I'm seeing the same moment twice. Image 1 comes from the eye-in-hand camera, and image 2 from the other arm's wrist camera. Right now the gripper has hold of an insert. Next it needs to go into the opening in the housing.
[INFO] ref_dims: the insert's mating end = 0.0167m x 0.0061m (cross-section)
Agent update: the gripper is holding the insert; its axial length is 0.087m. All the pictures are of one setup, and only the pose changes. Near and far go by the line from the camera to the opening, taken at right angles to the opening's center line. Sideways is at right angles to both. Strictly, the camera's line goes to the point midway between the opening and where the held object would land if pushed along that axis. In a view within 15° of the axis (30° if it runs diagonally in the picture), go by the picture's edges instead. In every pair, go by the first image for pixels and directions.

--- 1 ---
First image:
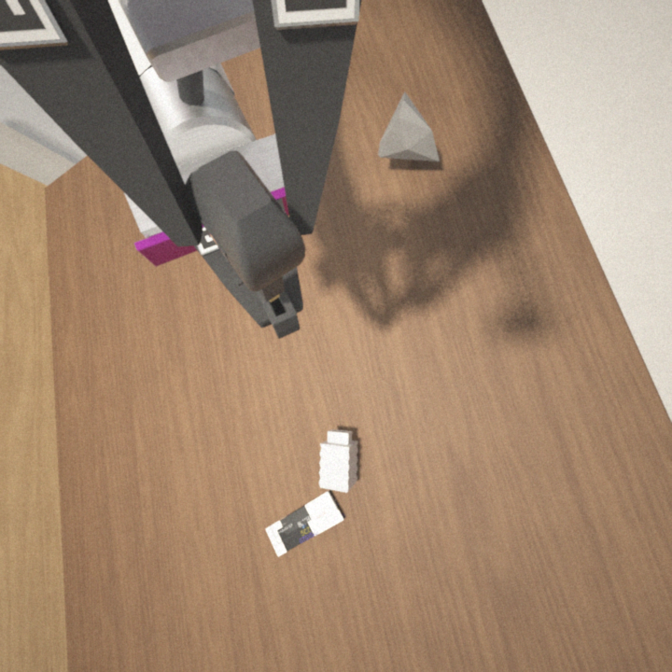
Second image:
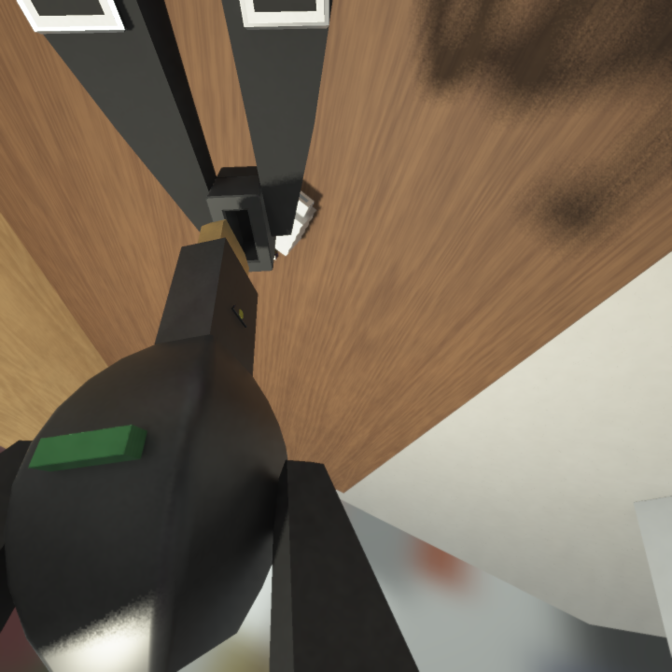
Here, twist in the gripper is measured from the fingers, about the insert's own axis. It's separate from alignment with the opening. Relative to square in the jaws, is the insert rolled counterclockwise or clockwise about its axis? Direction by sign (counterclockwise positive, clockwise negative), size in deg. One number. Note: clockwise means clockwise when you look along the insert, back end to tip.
30
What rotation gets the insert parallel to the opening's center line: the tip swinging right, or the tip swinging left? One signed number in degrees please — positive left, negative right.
-2
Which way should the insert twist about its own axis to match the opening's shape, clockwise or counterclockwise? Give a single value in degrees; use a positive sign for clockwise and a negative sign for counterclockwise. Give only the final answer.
10
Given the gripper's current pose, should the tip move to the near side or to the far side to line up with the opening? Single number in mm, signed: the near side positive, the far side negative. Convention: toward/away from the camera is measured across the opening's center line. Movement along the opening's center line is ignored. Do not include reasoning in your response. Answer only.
4.2
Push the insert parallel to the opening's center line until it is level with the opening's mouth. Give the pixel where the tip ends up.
(270, 296)

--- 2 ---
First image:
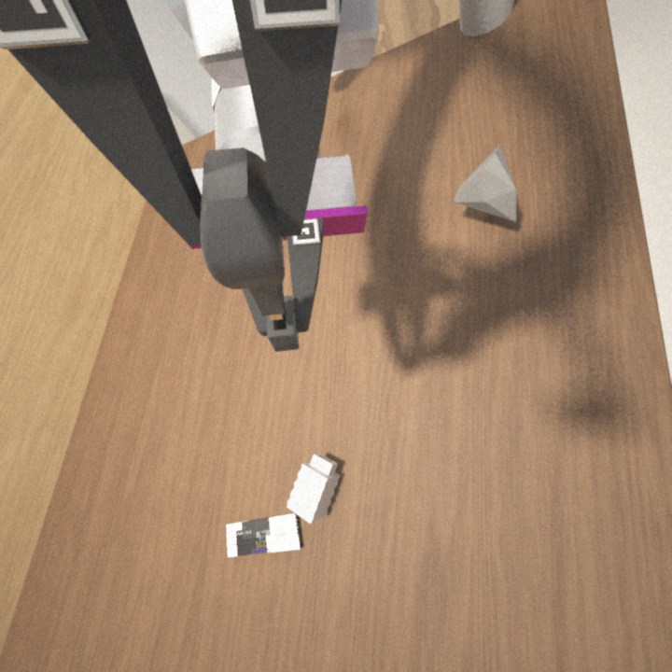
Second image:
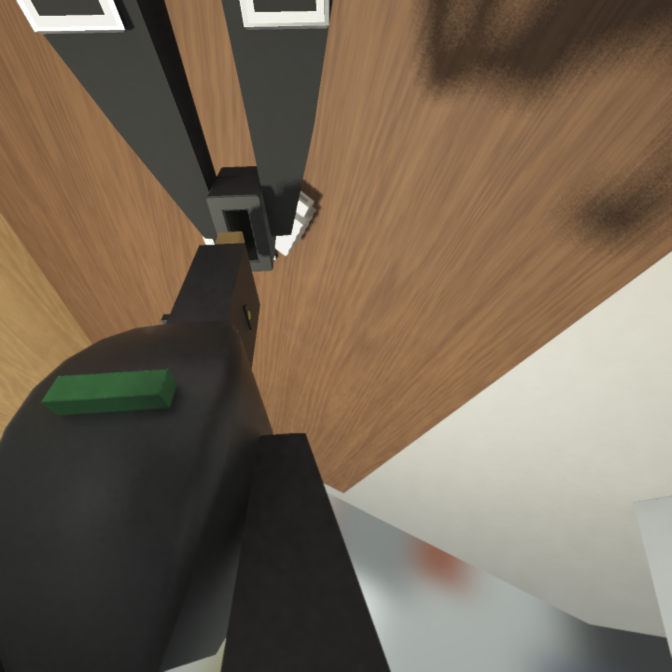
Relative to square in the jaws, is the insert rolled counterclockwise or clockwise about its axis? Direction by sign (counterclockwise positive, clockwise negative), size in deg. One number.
0
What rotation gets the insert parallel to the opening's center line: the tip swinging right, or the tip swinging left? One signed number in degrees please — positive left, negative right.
0
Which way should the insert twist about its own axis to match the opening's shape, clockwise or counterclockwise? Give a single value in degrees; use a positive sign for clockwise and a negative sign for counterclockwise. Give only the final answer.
0
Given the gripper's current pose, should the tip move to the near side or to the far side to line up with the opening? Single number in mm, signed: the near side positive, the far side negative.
0.0
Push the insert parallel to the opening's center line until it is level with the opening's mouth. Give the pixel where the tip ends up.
(279, 315)

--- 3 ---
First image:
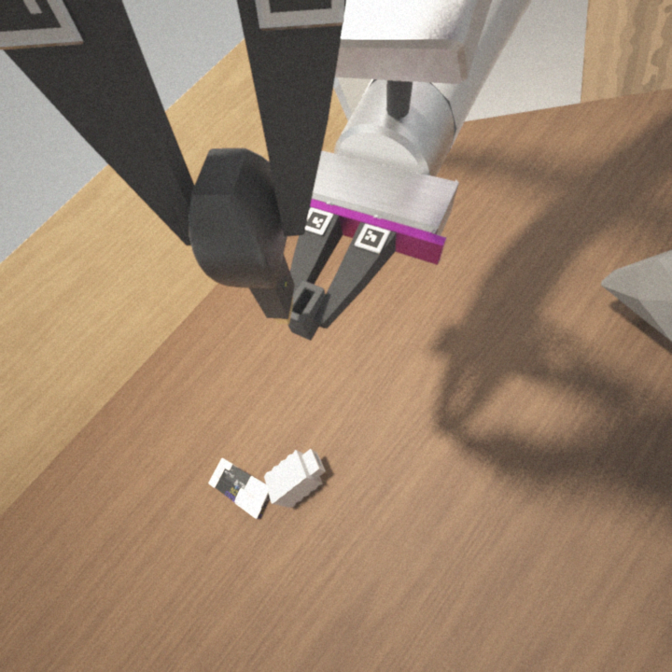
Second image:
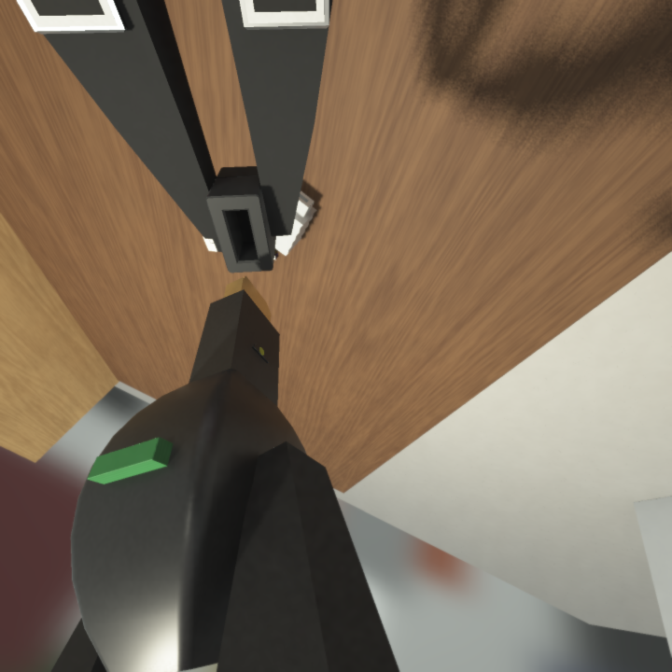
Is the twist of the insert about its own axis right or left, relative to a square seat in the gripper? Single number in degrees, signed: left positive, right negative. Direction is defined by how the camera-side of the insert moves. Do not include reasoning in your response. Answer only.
13
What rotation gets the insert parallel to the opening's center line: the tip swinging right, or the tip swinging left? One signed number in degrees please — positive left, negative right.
-1
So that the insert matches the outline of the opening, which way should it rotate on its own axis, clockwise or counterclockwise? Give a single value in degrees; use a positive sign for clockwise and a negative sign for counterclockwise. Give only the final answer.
21
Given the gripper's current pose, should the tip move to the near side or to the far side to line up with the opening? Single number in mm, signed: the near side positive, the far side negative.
-10.0
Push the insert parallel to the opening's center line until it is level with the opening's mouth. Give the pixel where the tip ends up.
(290, 321)
